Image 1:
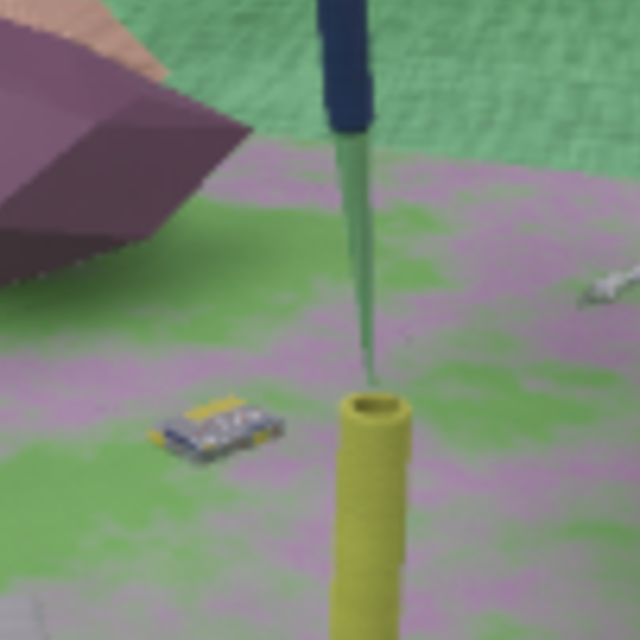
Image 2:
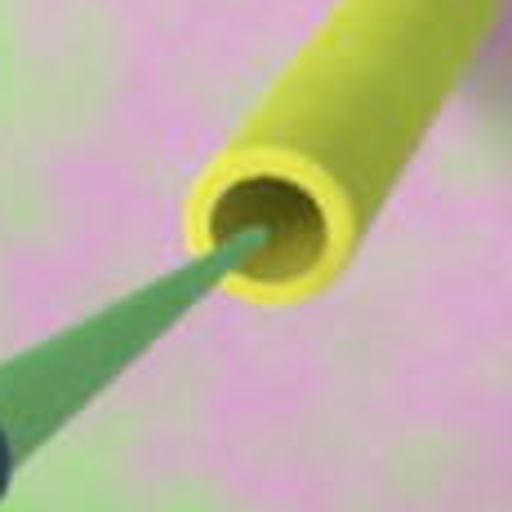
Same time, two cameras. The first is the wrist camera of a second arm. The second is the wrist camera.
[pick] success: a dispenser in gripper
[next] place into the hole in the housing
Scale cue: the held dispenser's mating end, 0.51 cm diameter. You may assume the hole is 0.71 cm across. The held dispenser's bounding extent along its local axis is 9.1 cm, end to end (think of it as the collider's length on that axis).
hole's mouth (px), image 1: (376, 405)
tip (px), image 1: (371, 386)
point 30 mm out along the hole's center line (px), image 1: (387, 201)
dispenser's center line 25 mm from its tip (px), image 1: (358, 223)
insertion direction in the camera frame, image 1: [-0.02, 0.95, 0.31]
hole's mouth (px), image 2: (268, 230)
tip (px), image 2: (259, 233)
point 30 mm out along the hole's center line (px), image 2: (117, 447)
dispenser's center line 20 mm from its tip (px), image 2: (120, 332)
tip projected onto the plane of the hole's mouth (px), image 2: (271, 217)
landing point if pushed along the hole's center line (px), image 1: (371, 403)
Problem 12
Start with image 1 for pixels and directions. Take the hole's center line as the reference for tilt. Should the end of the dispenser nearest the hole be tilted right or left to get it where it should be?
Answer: left
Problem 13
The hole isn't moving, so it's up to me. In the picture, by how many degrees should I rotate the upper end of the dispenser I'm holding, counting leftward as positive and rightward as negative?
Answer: -6.7°
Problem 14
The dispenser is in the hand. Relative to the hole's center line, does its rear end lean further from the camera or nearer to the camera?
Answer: nearer
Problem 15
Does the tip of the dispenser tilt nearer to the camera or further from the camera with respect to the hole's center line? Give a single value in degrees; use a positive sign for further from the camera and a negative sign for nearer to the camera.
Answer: 5.4
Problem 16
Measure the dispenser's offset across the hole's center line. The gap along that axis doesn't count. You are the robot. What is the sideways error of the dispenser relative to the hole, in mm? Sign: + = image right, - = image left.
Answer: -0.8 mm
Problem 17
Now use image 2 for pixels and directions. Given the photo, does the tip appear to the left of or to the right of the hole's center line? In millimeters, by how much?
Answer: 0.2 mm right
